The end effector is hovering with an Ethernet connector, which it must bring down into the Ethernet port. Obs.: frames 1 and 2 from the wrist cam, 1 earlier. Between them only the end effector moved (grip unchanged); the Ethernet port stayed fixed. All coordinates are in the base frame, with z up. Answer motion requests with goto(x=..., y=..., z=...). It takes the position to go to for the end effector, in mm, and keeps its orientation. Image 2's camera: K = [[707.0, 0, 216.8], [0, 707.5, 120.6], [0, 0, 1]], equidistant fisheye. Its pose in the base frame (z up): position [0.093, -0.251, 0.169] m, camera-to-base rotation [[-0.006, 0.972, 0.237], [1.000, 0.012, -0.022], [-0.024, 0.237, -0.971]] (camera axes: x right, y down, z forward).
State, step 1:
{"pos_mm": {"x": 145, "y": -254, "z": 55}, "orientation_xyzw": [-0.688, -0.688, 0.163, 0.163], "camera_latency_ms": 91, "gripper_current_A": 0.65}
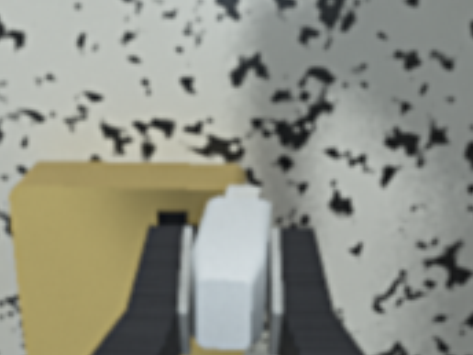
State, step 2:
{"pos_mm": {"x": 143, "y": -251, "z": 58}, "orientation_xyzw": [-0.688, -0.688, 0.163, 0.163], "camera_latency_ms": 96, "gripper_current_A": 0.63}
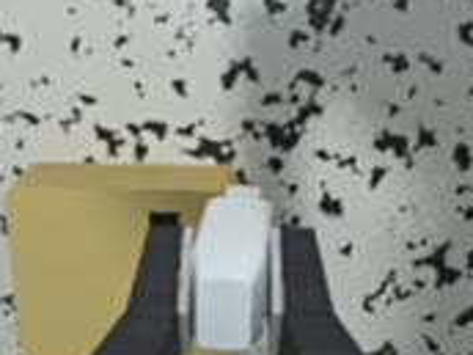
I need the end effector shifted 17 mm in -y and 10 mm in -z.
goto(x=143, y=-268, z=48)
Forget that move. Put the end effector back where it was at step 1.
goto(x=145, y=-254, z=55)
